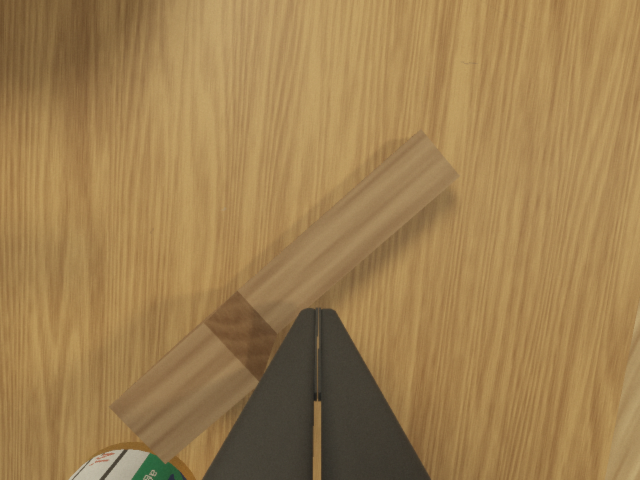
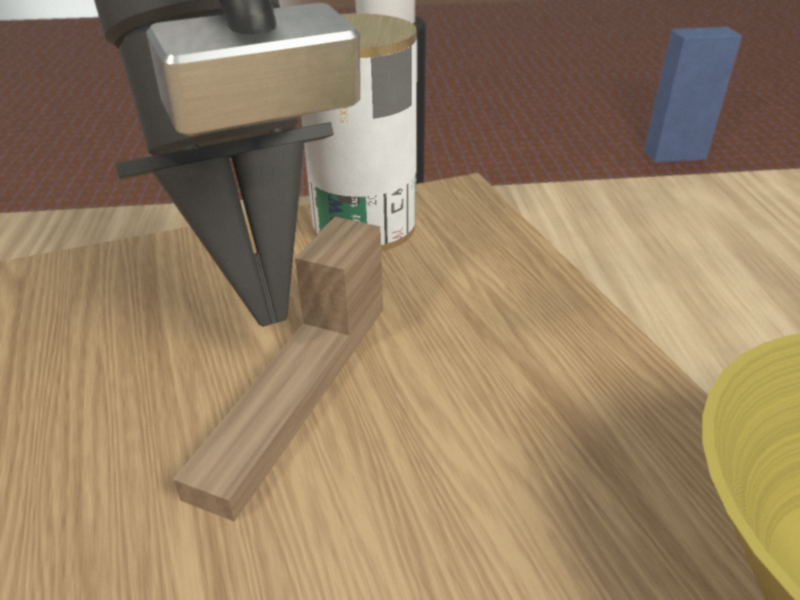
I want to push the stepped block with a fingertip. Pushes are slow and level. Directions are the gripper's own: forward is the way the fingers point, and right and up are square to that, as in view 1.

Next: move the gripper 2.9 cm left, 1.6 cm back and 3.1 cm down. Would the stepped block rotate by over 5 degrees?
No
